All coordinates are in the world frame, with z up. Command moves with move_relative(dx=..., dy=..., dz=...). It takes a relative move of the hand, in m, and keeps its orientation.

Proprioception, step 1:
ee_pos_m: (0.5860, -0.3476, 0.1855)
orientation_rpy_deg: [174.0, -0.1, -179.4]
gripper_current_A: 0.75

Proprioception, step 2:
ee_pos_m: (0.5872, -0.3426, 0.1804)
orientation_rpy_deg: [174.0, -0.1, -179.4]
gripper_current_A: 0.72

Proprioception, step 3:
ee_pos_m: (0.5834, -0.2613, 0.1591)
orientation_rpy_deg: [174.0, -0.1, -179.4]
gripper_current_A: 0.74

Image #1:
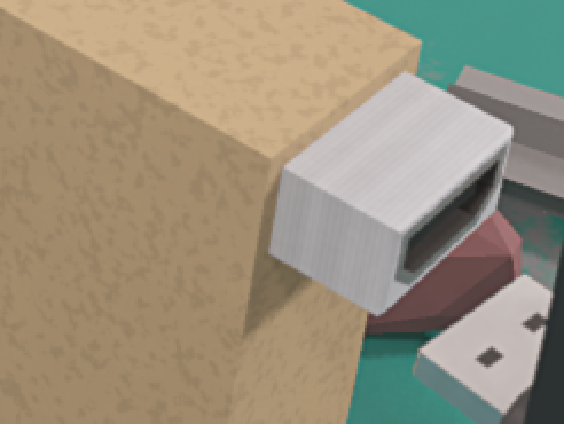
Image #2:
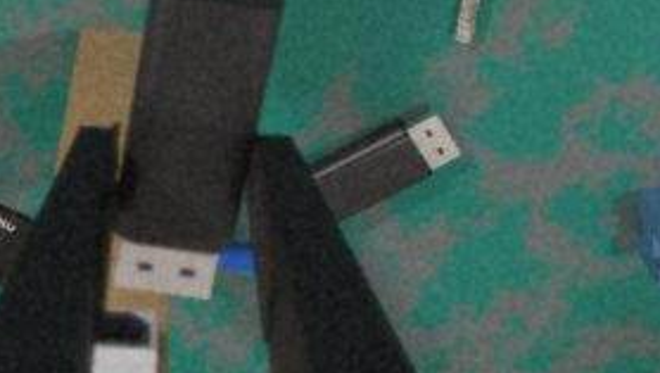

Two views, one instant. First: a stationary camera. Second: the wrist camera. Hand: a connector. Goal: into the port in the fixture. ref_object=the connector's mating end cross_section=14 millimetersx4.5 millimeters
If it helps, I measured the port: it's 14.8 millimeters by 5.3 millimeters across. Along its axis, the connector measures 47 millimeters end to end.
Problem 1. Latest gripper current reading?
0.74 A
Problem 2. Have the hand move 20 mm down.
move_relative(dx=0.0000, dy=0.0000, dz=-0.0200)
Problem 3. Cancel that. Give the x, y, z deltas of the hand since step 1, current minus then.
(-0.0026, 0.0863, -0.0264)
